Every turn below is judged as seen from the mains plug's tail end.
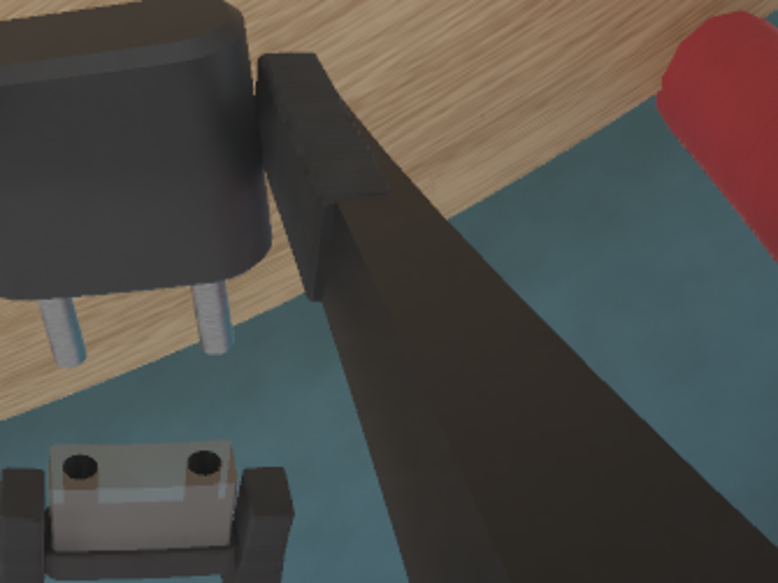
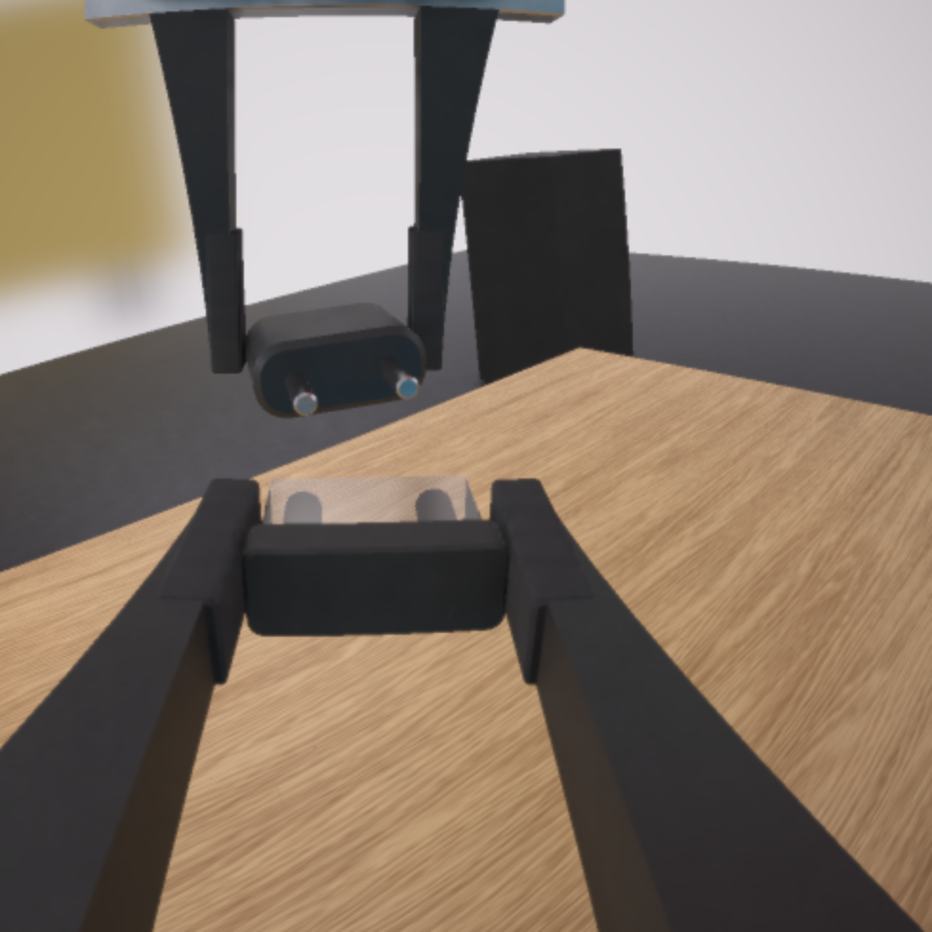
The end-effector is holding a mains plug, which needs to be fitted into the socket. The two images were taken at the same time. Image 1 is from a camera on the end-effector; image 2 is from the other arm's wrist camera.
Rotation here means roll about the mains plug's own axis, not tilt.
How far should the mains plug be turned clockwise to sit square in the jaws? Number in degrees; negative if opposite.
-5.6
